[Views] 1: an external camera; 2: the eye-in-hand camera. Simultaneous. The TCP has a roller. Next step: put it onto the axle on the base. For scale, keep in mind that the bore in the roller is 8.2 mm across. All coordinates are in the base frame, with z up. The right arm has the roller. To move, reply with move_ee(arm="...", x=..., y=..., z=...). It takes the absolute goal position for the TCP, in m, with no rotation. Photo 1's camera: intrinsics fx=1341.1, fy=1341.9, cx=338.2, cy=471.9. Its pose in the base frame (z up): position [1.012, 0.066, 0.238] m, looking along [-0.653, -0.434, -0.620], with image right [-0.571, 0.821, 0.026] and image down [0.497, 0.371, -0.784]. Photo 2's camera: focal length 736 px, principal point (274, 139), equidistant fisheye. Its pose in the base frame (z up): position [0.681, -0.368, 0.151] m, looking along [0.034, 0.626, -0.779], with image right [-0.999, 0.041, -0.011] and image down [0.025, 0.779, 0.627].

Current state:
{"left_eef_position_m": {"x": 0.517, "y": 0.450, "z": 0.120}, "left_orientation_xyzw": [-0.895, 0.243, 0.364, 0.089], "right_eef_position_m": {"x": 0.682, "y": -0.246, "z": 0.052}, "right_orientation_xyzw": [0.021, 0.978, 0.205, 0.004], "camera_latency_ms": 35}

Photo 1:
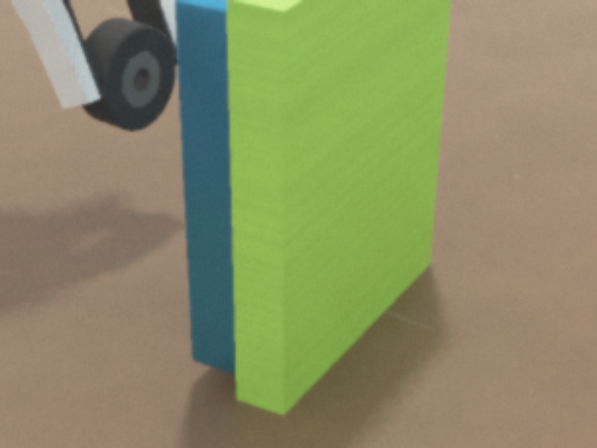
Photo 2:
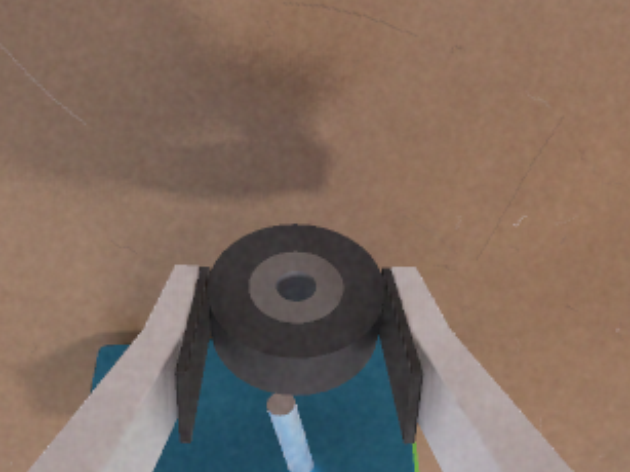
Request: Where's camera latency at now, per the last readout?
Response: 35 ms
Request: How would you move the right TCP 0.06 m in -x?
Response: move_ee(arm="right", x=0.622, y=-0.246, z=0.052)
